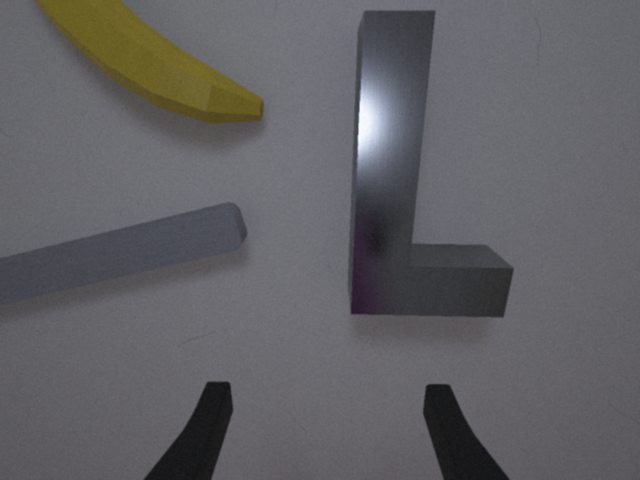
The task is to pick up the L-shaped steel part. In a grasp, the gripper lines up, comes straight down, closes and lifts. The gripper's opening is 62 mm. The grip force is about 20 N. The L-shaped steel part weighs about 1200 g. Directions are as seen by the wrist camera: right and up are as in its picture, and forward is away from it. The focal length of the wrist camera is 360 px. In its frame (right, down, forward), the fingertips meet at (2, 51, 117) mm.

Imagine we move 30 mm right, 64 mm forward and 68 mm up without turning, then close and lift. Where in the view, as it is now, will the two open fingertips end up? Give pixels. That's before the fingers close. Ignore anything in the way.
(322, 207) and (446, 207)

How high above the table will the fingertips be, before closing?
15 mm

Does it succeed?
Yes.

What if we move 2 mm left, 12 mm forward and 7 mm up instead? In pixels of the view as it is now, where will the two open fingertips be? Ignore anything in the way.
(234, 362) and (407, 364)

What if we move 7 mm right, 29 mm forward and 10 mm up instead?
(268, 340) and (421, 341)
